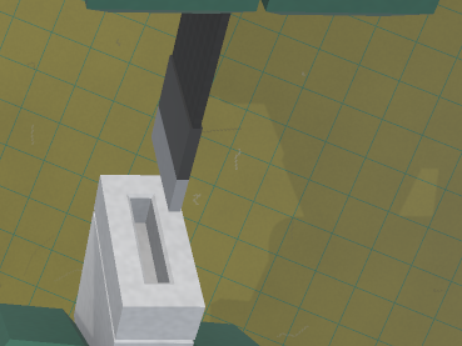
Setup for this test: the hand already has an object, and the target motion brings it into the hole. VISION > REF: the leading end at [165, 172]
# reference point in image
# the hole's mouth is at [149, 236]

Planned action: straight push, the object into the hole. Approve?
Yes. It's lined up and straight, so guide it straight in.
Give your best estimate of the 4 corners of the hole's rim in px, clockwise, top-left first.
[130, 196], [151, 196], [170, 281], [147, 280]
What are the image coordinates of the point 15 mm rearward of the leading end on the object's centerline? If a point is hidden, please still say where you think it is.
[197, 43]
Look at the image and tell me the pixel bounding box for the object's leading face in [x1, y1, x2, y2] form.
[151, 136, 180, 211]
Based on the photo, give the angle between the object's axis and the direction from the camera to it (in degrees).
42 degrees
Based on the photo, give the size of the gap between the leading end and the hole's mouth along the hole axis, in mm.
9 mm
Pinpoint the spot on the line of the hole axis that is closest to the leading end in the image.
[165, 172]
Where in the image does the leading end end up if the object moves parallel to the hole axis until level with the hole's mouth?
[149, 236]
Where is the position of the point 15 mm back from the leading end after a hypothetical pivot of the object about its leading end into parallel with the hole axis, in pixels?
[197, 43]
